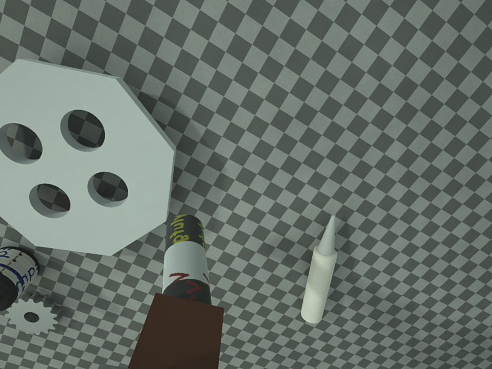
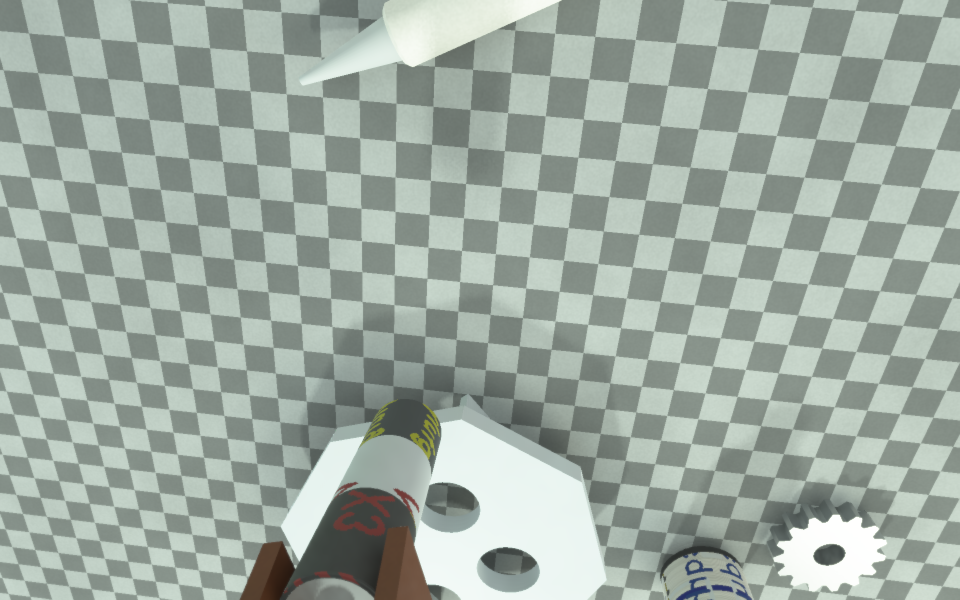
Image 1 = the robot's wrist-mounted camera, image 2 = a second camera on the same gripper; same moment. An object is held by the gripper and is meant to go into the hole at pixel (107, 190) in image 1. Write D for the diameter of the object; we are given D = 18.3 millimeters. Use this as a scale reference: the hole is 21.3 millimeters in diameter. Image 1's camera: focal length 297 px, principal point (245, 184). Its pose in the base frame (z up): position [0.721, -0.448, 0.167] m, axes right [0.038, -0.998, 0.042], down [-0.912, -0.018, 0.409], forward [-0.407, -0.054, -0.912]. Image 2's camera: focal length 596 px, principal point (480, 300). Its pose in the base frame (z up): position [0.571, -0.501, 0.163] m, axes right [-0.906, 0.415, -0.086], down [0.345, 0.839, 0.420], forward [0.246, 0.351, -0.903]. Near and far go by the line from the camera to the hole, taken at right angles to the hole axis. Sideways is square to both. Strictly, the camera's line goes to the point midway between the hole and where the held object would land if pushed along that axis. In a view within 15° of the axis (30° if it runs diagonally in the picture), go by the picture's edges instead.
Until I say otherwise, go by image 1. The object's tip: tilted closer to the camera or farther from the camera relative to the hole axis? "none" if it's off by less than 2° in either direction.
none
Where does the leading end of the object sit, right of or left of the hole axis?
Right
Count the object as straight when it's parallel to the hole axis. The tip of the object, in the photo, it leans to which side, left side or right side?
left
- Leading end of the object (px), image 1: (184, 228)
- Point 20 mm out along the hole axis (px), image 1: (91, 207)
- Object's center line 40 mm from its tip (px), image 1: (186, 292)
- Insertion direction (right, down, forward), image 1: [-0.04, -0.41, 0.91]
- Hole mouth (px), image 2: (447, 508)
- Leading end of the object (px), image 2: (407, 430)
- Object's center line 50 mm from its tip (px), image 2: (358, 558)
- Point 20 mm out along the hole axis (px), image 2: (437, 558)
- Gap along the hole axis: 18.7 mm
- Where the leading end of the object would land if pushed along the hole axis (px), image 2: (419, 390)
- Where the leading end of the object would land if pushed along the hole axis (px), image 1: (189, 210)
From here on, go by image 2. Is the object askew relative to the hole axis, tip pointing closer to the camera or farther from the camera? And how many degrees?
Farther, 11°
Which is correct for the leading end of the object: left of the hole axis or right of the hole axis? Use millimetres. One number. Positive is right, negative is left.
-16.4
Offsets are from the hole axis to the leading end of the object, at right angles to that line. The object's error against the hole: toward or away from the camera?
Toward
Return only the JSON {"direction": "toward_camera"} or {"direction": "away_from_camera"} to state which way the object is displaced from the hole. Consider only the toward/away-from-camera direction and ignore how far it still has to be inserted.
{"direction": "toward_camera"}
